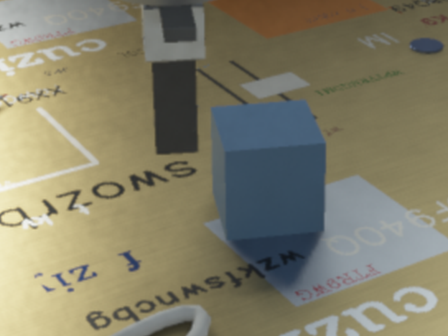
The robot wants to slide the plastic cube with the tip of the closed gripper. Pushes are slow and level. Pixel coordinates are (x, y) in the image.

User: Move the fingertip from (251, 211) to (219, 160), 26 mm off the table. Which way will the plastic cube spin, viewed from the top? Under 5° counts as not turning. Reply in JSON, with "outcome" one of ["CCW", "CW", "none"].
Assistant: {"outcome": "CW"}
